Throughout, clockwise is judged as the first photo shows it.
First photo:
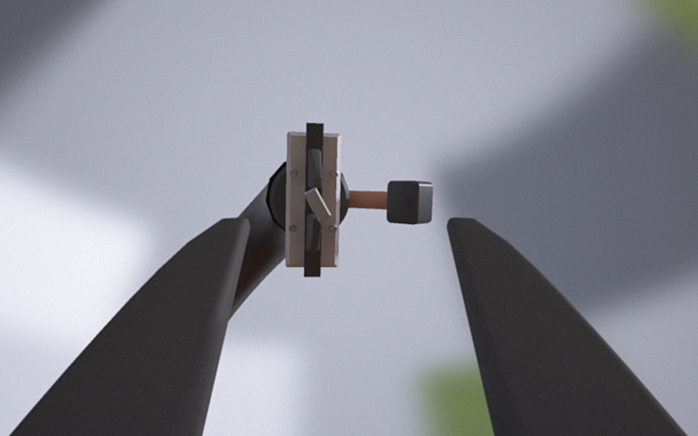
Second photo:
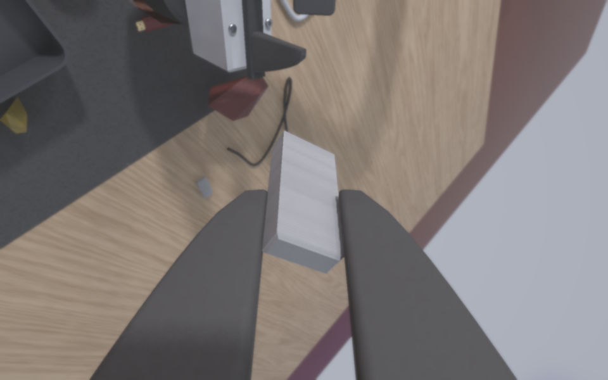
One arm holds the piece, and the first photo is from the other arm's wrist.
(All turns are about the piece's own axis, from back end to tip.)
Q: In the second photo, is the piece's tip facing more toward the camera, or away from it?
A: away
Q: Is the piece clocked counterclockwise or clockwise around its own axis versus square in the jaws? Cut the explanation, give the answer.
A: counterclockwise
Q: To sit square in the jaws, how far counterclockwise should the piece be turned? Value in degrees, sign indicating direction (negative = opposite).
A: -30
